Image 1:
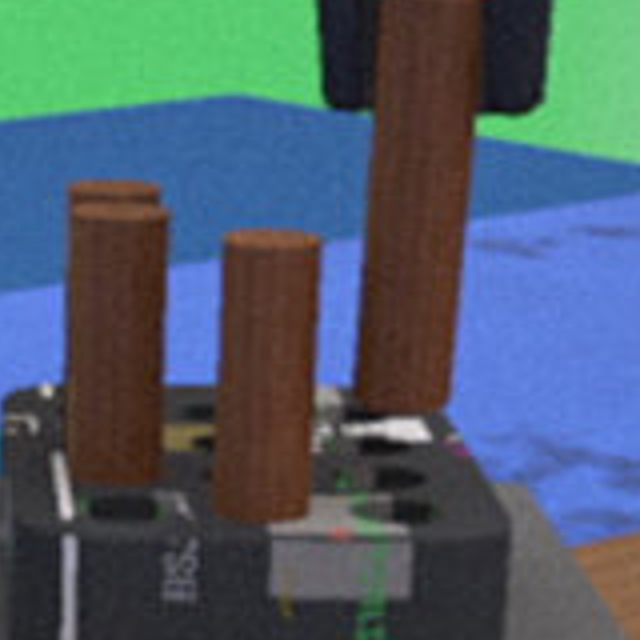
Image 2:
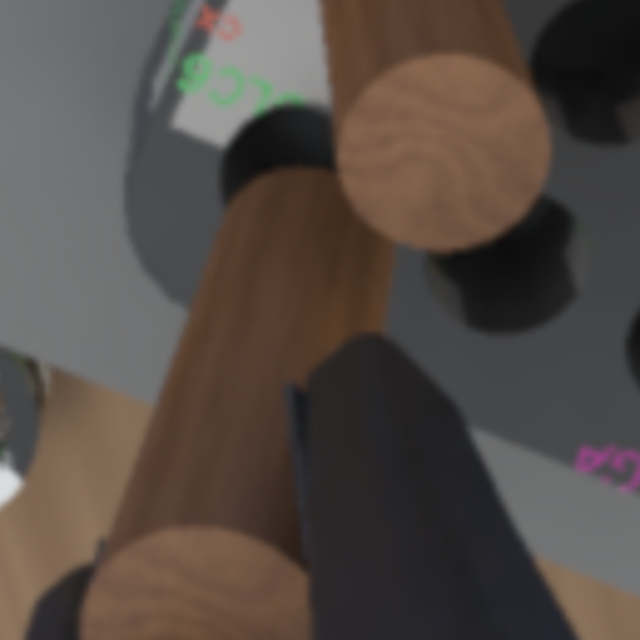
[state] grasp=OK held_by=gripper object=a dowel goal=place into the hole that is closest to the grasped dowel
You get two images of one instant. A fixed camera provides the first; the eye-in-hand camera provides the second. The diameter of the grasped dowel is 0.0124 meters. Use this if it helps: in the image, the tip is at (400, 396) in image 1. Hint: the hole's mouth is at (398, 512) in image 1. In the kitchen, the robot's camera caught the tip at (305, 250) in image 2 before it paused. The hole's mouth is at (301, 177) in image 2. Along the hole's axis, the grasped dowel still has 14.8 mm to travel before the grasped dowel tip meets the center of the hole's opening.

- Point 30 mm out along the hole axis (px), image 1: (412, 273)
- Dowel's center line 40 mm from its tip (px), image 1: (428, 75)
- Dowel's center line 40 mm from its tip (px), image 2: (234, 532)
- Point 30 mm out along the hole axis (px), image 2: (315, 362)
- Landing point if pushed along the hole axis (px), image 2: (298, 168)
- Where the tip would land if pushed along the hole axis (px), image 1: (393, 512)
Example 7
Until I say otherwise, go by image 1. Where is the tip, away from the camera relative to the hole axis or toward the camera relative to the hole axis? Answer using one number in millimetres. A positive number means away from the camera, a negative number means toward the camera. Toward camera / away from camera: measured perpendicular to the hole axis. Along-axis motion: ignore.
-1
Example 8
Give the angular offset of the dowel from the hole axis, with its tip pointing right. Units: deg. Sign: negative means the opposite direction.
-1
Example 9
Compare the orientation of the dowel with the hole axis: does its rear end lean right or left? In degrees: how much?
Right, 1 deg
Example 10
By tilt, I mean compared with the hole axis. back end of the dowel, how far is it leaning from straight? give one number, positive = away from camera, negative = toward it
-8°
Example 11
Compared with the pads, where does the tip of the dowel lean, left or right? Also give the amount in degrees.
Left, 6 deg
